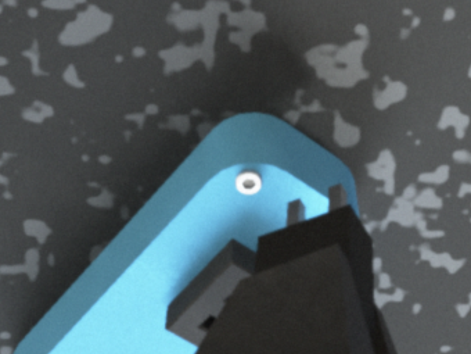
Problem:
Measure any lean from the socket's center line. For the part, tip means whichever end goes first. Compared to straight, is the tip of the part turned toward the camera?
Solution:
Yes
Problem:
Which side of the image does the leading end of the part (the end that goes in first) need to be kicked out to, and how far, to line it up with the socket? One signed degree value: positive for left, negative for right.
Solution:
4°
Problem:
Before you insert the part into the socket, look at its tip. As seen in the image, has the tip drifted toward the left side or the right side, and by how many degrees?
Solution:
The right side, 4 degrees
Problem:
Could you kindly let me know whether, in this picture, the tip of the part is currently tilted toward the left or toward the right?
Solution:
The tip is tilted toward the right.
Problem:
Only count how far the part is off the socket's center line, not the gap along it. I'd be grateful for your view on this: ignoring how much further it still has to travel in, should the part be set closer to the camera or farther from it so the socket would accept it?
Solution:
farther
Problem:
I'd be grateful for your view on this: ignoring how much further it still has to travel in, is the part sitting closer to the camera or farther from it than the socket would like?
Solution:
closer
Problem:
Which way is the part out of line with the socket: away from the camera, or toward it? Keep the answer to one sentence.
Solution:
It is out of line toward the camera.
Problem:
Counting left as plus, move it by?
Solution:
17 mm
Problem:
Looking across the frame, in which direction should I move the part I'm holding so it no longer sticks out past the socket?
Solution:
To the left.
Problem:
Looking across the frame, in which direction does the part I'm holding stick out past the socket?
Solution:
To the right.
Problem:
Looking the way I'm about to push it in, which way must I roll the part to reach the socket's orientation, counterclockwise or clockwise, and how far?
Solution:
Counterclockwise, 24°.
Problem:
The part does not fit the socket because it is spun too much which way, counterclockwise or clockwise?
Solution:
clockwise
